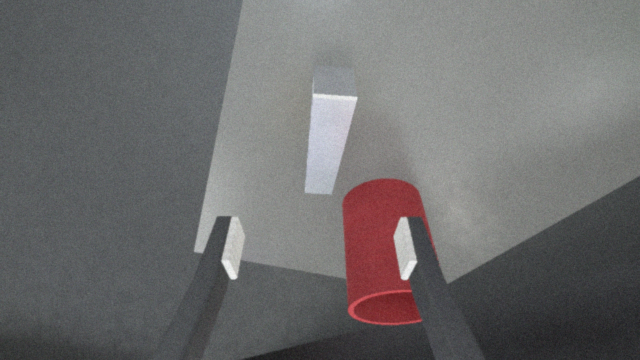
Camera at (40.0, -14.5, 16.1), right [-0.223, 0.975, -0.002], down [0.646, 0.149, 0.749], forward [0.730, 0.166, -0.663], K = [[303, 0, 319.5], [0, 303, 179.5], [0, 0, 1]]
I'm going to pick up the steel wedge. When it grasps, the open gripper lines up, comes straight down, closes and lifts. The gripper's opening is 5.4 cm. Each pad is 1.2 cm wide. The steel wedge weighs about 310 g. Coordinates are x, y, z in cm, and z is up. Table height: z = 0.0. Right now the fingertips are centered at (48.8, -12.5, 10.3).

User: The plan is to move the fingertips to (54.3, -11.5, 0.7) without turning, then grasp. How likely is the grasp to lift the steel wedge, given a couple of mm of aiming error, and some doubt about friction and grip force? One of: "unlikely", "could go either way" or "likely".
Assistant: likely

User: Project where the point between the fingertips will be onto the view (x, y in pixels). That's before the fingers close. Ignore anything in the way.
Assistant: (317, 152)

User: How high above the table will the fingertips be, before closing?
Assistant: 0.7 cm
